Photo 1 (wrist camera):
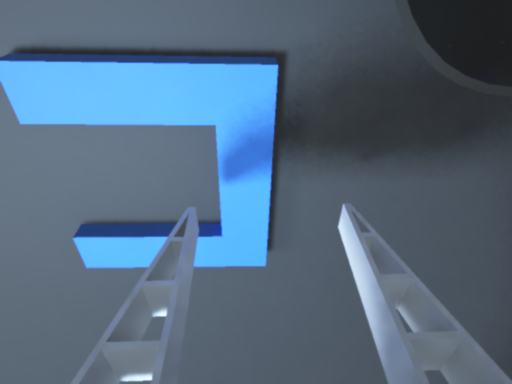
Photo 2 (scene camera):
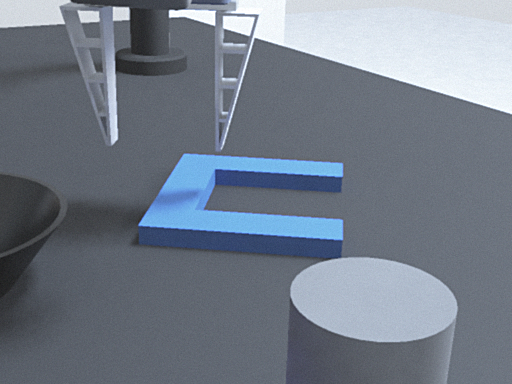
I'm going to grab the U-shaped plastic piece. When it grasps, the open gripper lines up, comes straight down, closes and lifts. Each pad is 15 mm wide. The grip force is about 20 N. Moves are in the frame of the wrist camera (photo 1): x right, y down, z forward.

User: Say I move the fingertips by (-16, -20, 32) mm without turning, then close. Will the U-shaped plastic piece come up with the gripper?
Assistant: Yes

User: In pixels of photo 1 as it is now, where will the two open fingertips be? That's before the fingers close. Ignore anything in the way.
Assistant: (179, 180) and (297, 177)

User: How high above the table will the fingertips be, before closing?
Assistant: 6 mm
